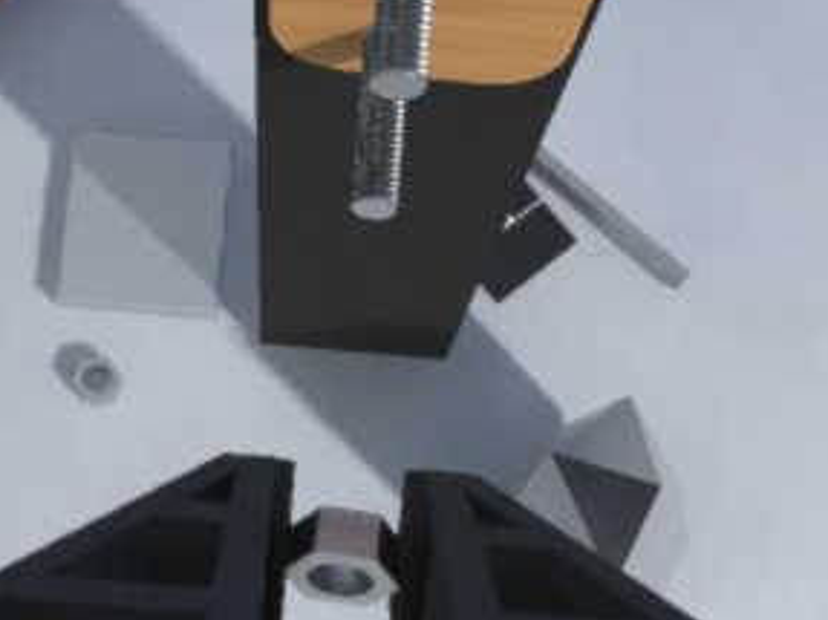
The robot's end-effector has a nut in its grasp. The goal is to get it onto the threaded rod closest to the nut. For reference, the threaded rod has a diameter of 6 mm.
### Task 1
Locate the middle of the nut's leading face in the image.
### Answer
[346, 533]

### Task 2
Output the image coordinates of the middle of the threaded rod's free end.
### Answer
[397, 86]

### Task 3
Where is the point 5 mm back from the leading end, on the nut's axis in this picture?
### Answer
[340, 579]

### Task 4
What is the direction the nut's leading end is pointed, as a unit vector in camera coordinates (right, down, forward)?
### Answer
[0.11, -0.88, 0.47]

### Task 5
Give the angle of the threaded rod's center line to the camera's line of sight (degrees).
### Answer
61.5

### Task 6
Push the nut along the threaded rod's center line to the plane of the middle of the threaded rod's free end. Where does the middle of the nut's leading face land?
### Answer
[381, 72]

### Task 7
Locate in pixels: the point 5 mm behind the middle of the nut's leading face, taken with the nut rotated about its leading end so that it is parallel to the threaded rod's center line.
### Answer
[342, 585]

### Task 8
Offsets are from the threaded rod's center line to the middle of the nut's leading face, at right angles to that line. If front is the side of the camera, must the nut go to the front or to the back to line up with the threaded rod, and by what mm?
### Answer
To the back, 2.5 mm.

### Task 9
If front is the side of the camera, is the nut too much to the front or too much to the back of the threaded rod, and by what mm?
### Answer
Too much to the front, 2.5 mm.

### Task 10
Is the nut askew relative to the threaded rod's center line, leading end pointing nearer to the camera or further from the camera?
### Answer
further

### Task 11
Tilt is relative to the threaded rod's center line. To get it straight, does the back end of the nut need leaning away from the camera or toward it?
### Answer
Away from the camera

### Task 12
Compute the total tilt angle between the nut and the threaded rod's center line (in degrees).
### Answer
19.6
